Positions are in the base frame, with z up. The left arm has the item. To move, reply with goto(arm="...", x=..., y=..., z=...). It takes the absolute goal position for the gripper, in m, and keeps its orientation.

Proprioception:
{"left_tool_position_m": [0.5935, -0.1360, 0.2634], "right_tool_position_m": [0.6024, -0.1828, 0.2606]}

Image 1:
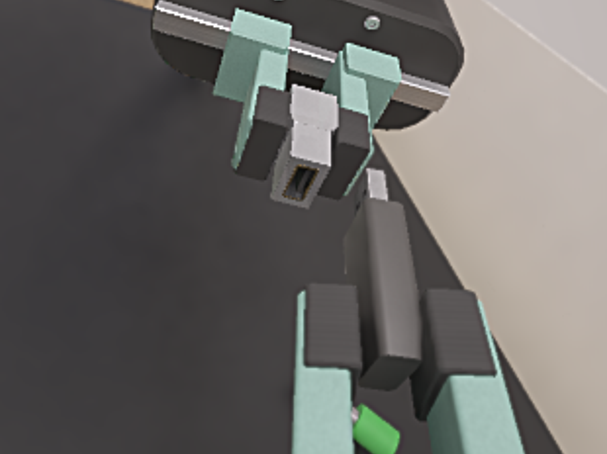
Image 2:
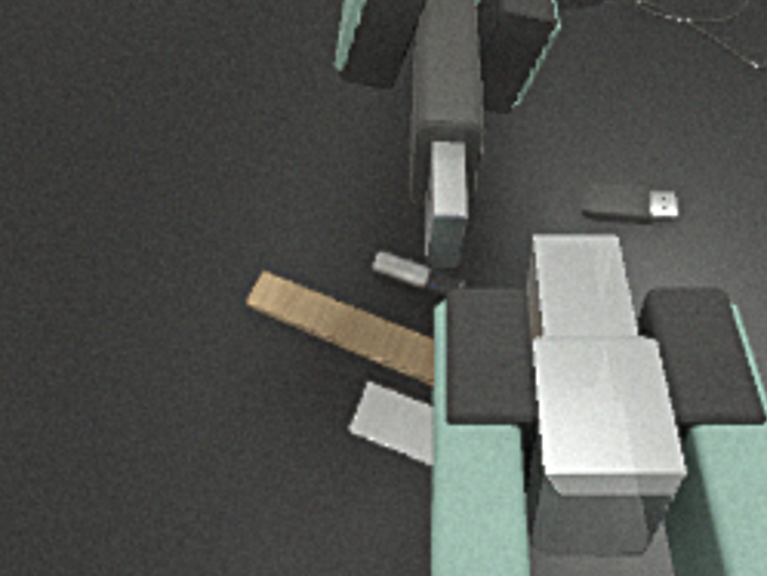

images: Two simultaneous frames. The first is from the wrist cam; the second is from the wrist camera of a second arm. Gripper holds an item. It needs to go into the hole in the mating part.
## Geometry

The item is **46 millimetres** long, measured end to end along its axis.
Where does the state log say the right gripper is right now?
[0.6024, -0.1828, 0.2606]
